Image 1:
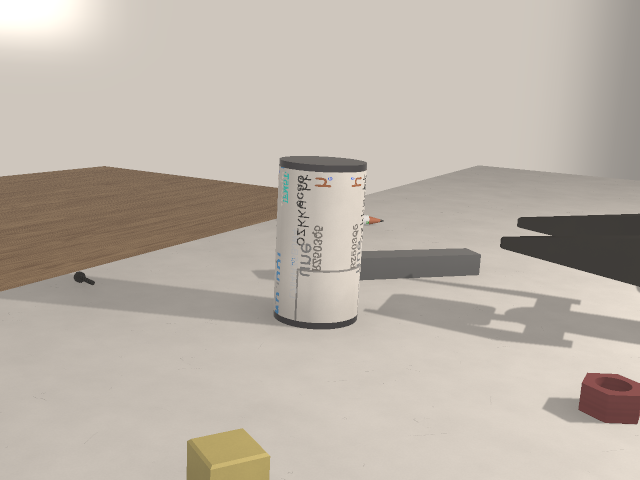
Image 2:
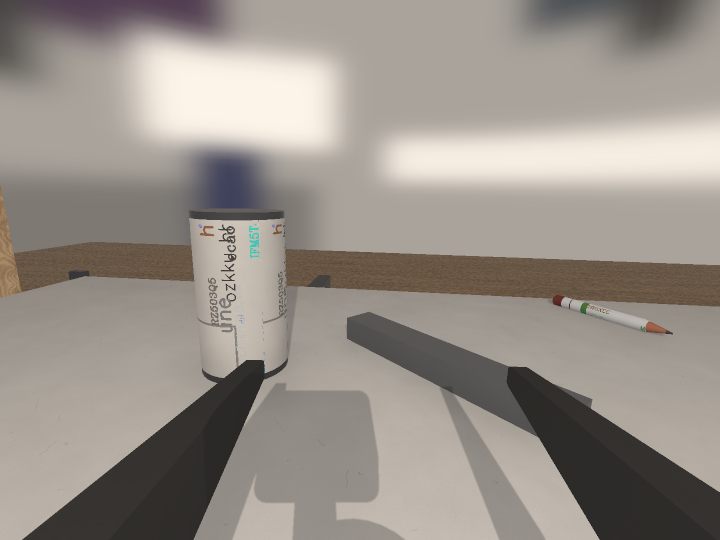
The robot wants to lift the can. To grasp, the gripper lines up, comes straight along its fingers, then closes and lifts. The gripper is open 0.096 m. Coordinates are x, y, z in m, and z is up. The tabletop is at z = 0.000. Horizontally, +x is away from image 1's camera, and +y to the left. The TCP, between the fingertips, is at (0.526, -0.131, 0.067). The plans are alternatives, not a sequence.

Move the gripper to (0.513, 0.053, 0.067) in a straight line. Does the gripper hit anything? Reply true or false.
true

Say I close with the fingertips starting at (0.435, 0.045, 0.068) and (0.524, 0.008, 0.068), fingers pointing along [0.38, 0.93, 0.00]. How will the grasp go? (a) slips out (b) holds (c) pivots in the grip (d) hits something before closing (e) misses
b

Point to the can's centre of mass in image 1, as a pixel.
(319, 239)

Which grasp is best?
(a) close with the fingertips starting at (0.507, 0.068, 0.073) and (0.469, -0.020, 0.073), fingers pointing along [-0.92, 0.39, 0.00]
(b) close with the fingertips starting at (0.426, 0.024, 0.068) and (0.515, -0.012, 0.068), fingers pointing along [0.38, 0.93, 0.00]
(a)

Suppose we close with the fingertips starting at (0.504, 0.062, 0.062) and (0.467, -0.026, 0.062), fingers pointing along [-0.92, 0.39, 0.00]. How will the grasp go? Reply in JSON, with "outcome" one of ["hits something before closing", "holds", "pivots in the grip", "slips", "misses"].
{"outcome": "holds"}
